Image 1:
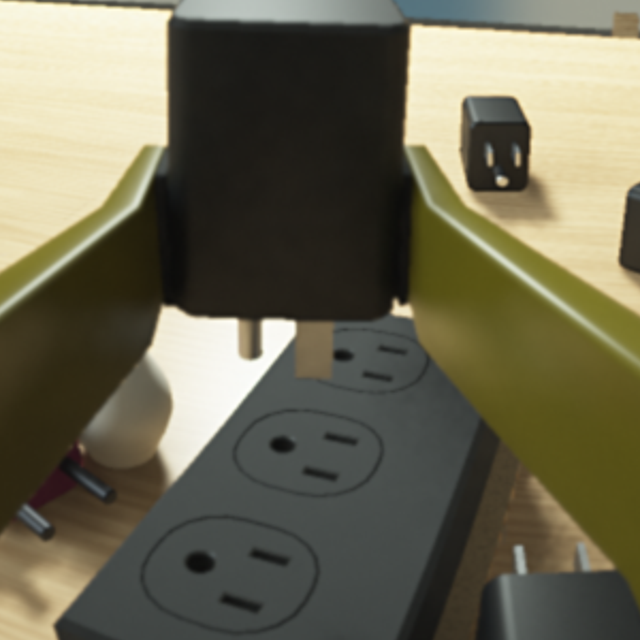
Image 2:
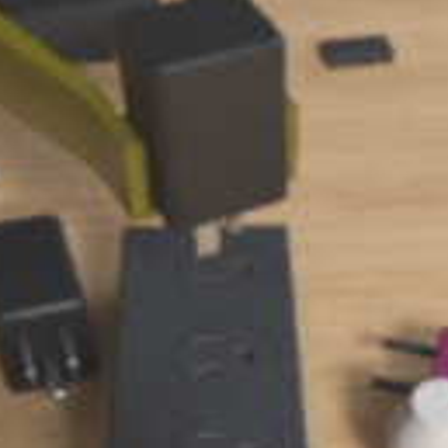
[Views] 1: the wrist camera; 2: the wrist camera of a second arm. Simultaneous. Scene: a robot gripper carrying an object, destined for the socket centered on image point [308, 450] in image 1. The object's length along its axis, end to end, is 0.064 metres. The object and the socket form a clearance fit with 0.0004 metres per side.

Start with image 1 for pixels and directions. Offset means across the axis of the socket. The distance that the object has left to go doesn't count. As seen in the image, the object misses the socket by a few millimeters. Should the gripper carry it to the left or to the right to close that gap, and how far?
To the right, 4 mm

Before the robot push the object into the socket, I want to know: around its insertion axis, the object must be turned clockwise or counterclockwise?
Clockwise

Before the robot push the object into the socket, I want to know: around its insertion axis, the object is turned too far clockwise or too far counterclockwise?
Too far counterclockwise

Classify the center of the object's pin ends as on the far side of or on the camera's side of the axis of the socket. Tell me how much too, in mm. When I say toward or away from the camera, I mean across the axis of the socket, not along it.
15 mm to the camera's side

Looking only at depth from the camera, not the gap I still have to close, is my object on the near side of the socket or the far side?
It's on the near side.

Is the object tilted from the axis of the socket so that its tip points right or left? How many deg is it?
2° left

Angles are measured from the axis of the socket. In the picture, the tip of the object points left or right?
left
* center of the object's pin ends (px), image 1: [283, 357]
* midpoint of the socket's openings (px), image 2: [226, 355]
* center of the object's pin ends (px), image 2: [216, 234]
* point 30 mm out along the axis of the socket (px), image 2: [223, 280]
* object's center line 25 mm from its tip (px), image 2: [209, 161]
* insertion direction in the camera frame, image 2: [-0.07, 0.66, 0.75]
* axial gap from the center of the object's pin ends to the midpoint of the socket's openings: 34 mm
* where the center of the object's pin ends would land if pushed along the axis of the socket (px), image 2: [219, 320]
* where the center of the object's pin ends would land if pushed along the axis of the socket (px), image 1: [289, 495]

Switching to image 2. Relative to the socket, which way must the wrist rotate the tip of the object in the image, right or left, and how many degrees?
Left, 2 degrees

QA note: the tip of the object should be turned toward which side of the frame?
Left
